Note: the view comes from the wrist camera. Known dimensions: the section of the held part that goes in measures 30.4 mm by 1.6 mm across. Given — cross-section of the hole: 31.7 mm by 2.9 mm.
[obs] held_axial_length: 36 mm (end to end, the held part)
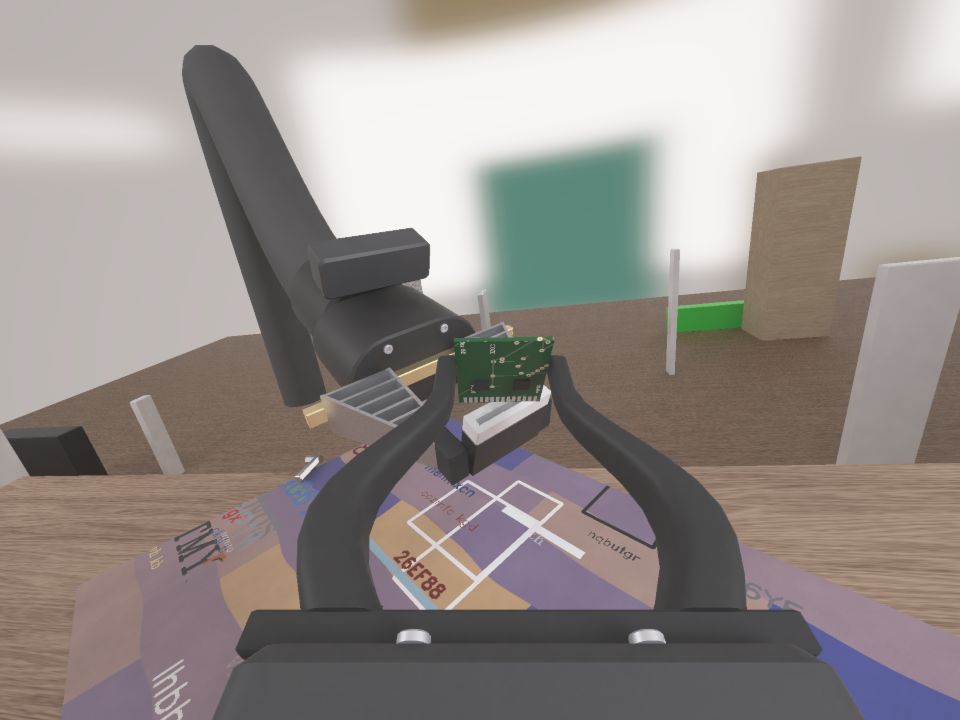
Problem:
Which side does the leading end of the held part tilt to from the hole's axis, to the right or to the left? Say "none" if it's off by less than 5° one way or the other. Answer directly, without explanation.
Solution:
none
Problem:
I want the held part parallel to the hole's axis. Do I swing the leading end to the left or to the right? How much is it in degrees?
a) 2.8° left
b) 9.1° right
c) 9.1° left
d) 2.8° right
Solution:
a
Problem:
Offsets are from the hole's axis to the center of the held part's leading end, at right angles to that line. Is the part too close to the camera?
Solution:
Yes.
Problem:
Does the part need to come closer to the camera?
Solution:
No.
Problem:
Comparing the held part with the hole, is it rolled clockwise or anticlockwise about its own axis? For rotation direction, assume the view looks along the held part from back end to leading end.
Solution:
Clockwise
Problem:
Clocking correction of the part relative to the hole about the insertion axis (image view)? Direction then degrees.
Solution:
CCW 35.8 deg
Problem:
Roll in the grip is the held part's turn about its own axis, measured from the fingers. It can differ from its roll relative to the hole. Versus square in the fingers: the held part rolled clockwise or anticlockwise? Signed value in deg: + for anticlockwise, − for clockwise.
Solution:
+1.1
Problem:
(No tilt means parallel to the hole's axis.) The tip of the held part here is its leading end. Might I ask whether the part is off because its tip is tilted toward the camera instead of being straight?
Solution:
No
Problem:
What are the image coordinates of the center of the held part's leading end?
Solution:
(499, 400)
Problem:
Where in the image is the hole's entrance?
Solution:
(509, 403)
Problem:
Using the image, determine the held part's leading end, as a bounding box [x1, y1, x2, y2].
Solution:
[459, 398, 539, 403]
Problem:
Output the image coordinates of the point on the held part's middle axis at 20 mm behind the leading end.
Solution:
(501, 369)
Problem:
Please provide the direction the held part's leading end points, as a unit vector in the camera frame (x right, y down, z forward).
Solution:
[0.00, 0.60, 0.80]
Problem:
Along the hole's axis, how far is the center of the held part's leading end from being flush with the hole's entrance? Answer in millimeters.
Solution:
6 mm
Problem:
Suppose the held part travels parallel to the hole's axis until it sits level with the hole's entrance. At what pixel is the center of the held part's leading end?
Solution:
(497, 411)
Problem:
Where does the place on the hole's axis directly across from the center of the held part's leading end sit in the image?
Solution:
(511, 393)
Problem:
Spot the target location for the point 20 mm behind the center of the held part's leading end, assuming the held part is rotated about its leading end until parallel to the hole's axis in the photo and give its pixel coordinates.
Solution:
(506, 361)
